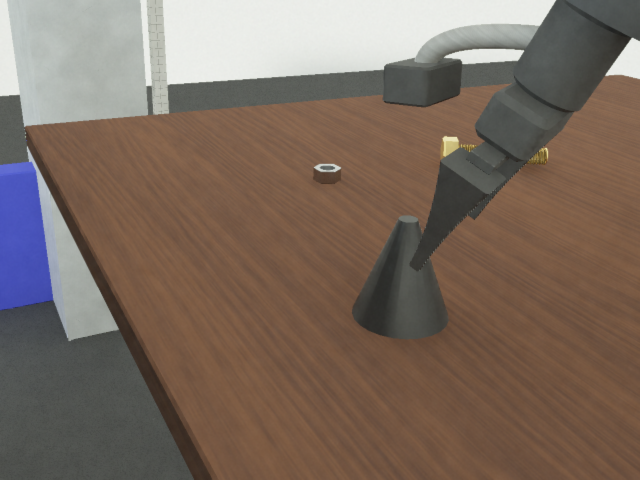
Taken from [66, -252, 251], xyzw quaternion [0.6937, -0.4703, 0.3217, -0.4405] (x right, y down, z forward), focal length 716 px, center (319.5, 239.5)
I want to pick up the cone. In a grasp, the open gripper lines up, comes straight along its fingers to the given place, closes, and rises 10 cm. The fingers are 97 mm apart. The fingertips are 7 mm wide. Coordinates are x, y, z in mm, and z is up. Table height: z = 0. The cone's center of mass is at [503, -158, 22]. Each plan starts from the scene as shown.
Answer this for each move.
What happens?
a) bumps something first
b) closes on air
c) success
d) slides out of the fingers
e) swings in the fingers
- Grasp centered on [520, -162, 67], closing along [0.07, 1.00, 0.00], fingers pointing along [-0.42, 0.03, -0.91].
b
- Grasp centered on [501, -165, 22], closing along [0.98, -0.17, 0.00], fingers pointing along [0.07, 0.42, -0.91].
c
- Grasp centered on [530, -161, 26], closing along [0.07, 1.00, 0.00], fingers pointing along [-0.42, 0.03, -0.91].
b
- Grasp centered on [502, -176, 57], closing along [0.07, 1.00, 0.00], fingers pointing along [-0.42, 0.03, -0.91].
c
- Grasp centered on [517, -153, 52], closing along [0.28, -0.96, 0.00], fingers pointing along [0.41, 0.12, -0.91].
d
